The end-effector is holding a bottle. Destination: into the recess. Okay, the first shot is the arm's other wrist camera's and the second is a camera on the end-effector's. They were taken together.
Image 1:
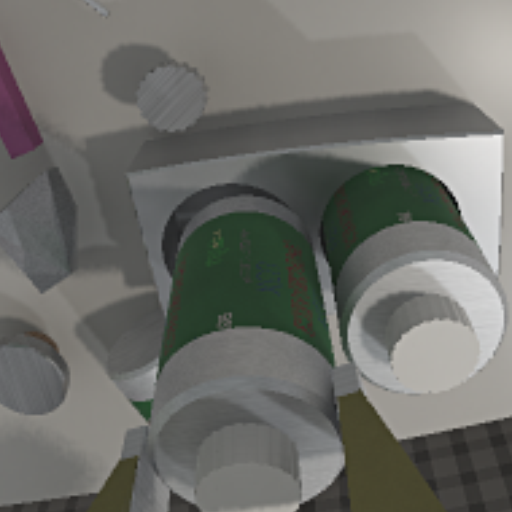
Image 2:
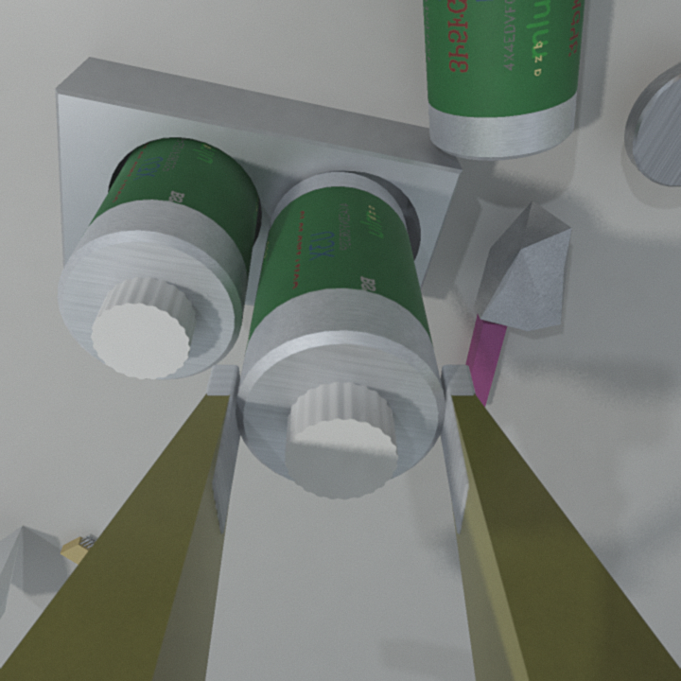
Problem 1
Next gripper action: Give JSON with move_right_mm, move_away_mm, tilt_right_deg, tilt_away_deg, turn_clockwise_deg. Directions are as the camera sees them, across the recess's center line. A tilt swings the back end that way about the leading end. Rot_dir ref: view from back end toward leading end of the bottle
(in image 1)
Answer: {"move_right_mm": -4.6, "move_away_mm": -0.5, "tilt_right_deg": -3, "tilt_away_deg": -1, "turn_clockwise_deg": 0}
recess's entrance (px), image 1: [233, 250]
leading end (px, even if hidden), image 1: [245, 254]
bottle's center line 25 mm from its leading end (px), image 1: [246, 291]
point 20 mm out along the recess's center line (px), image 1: [230, 277]
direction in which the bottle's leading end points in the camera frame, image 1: [-0.01, -0.64, 0.77]
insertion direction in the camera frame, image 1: [0.04, -0.62, 0.78]
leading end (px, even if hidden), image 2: [337, 236]
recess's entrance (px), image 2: [348, 240]
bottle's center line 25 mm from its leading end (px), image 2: [338, 270]
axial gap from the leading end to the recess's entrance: 1 mm
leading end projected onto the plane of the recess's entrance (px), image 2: [337, 234]
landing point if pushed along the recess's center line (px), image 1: [245, 253]

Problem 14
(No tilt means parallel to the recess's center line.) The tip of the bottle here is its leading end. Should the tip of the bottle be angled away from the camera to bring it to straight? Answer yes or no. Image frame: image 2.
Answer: no

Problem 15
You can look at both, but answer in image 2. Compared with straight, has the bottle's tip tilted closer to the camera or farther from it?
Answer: Farther from the camera.

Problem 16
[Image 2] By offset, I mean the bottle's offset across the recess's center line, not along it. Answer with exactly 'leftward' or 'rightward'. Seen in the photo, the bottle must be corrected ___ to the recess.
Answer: rightward

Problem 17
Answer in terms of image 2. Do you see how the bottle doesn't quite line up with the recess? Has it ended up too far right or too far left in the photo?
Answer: It's ended up too far left.
